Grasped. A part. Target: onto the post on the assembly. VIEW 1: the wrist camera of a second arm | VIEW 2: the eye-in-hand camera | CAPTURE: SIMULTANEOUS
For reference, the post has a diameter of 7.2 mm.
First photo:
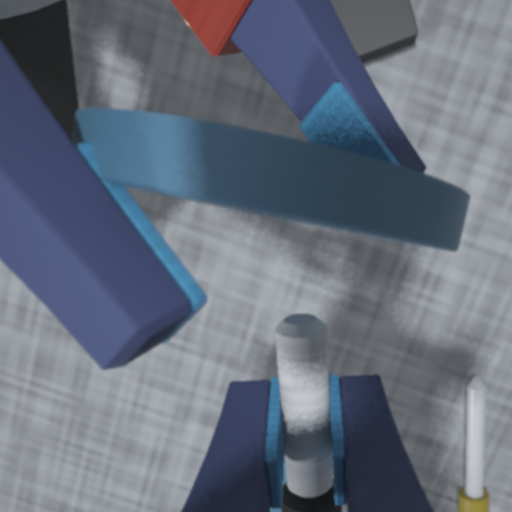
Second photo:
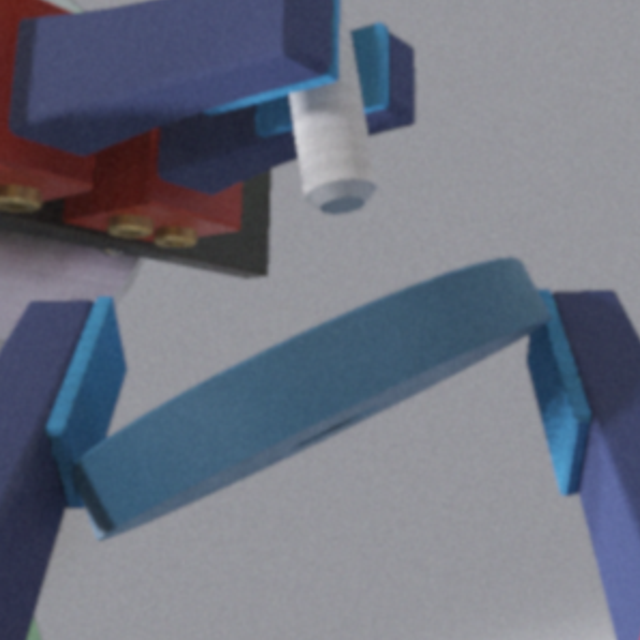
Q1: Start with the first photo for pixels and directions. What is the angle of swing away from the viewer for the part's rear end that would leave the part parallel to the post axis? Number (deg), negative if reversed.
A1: -10

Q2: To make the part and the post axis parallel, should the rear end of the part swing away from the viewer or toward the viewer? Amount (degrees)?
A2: Toward, 10 degrees

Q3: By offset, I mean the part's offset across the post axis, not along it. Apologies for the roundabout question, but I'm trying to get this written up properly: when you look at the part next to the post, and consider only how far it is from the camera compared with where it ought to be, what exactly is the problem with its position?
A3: It's too close to the camera

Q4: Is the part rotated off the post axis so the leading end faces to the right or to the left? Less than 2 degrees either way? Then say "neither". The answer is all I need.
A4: Left

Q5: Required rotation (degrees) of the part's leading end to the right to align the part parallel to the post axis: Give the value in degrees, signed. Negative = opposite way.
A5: 14
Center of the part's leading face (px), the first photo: [273, 216]
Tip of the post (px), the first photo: [300, 318]
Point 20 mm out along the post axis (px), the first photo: [291, 167]
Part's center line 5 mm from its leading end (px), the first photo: [280, 173]
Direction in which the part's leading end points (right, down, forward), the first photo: [-0.19, 0.97, 0.18]
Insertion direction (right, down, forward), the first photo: [0.03, 0.93, 0.38]
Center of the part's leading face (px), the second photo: [308, 366]
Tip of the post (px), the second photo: [342, 205]
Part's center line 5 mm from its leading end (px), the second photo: [330, 416]
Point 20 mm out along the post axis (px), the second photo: [374, 410]
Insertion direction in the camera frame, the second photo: [-0.16, -0.93, 0.33]
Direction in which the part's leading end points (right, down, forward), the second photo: [-0.43, -0.87, 0.22]
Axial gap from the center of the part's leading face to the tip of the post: 15.0 mm
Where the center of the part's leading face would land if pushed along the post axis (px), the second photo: [288, 217]
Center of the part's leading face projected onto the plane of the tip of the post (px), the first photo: [281, 333]

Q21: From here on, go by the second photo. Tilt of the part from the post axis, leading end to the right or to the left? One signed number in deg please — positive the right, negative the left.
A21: -17

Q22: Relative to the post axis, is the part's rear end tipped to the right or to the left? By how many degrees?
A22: Right, 17 degrees
